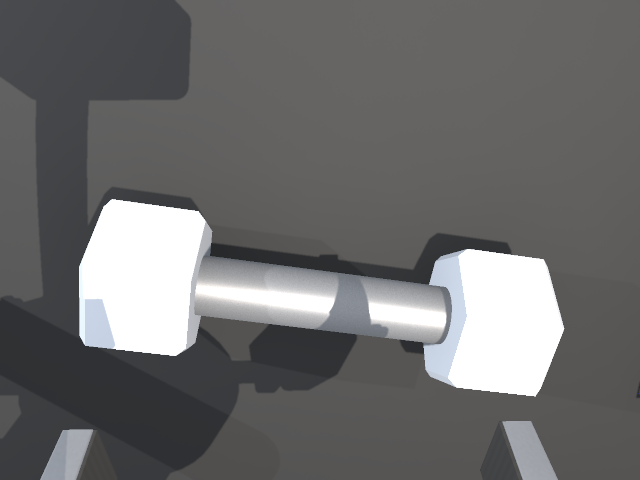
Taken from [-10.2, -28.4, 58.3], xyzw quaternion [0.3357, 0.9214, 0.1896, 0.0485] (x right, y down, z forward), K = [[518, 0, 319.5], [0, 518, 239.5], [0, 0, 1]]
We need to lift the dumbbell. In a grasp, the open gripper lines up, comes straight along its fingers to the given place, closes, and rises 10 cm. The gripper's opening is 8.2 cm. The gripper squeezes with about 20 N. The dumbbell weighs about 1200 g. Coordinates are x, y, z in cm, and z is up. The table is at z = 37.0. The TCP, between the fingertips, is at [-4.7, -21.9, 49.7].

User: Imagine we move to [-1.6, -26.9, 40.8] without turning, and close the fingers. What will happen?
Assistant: It slips out of the fingers as they lift.

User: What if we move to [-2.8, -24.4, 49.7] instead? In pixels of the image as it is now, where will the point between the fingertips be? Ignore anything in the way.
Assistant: [151, 429]

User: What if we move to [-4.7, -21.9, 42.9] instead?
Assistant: [300, 297]
